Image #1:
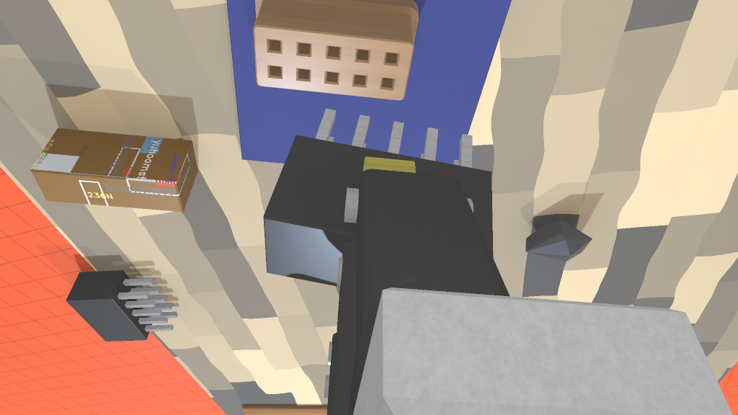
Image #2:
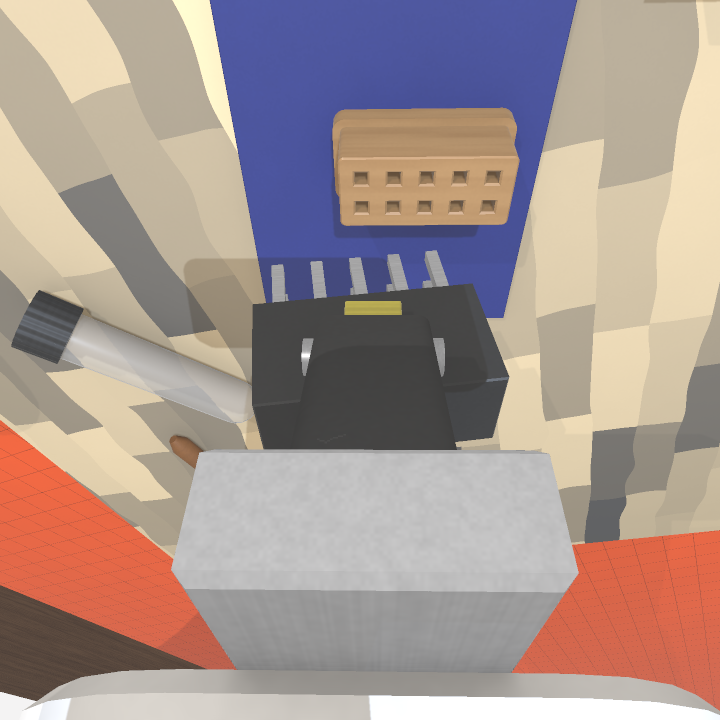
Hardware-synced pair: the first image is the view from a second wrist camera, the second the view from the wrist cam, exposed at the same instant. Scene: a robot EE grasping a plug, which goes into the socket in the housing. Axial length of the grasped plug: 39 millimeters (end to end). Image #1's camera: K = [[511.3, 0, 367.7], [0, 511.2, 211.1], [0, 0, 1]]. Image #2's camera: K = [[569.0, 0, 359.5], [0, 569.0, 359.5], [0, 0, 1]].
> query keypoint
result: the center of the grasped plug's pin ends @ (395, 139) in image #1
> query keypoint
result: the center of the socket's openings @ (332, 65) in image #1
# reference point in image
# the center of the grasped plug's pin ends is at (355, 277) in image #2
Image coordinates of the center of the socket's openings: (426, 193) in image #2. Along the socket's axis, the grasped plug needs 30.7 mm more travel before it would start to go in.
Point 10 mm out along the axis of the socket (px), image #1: (330, 86)
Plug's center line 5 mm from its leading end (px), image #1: (393, 152)
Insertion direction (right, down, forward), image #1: [0.02, -0.74, 0.67]
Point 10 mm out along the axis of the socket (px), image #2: (428, 216)
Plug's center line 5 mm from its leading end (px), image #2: (358, 292)
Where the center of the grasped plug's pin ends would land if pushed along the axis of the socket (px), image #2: (357, 198)
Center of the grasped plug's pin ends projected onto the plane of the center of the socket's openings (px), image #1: (393, 68)

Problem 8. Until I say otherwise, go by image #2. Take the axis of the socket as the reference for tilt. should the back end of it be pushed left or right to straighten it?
left

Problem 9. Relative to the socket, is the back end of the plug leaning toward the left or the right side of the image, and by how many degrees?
Toward the right side, 8 degrees

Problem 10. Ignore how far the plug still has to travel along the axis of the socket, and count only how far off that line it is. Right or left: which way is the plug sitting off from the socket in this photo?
left

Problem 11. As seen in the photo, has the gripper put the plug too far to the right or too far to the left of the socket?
It has put it too far to the left.

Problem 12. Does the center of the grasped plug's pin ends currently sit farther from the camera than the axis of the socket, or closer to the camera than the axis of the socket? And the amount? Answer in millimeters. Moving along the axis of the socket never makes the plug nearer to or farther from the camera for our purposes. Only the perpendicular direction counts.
0.1 mm farther
